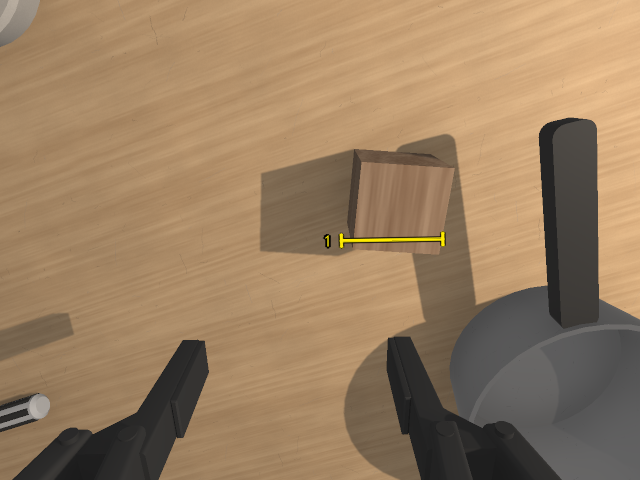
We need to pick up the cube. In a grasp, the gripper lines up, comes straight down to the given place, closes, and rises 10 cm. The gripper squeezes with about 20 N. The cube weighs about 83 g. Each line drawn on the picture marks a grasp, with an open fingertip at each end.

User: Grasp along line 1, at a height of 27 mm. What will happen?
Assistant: It's held firmly, and lifts cleanly.
